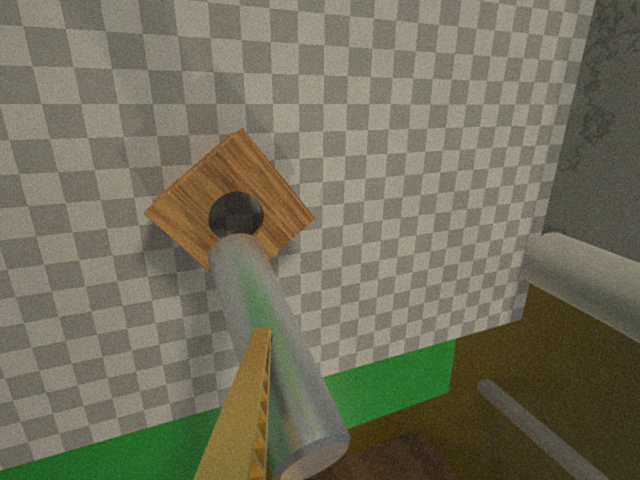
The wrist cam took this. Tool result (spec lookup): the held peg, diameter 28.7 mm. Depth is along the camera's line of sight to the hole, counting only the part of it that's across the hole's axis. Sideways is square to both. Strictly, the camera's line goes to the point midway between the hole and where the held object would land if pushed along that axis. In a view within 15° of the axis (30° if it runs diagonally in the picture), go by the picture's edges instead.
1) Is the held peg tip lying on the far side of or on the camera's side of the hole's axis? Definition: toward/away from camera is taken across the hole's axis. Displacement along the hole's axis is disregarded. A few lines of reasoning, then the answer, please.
Tip at [234, 252], hole at [236, 218]
Gap along the axis ≈ 9.8 mm
Pushed straight in, it lands at [231, 246]
Its miss has a component of 20.7 px away from the camera
Scale that way ≈ 1.72 px/mm
Offset = 20.7 / 1.72 = 12.0 mm
Final answer: Far side
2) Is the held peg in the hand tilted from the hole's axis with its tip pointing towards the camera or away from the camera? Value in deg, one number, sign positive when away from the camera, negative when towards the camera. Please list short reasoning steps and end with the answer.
If it were straight, the held peg would be seen about 24° from end-on
It's seen about 44° from end-on
Its back end leans 44 - 24 = 20° away from the camera, so its tip points towards the camera
Final answer: -20
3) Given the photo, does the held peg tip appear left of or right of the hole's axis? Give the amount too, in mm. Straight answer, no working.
Left, 10.4 mm
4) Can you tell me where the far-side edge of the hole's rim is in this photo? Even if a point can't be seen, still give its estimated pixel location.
[249, 240]
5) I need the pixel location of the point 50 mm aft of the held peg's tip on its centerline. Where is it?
[262, 326]
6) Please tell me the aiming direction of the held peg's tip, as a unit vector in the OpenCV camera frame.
[-0.40, -0.63, 0.67]
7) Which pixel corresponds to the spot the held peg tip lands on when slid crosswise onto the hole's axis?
[240, 224]
